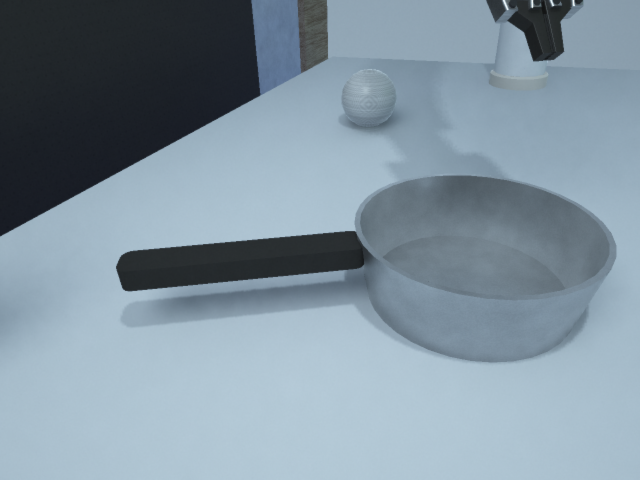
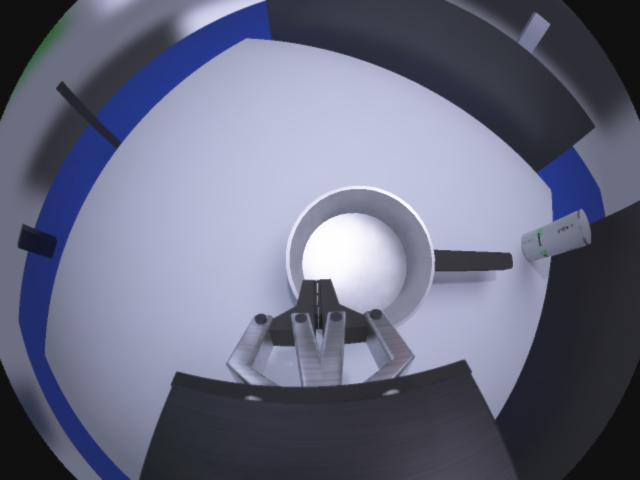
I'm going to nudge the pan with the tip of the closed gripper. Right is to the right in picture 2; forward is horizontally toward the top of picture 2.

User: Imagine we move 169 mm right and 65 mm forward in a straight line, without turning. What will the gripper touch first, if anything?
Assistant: Nothing
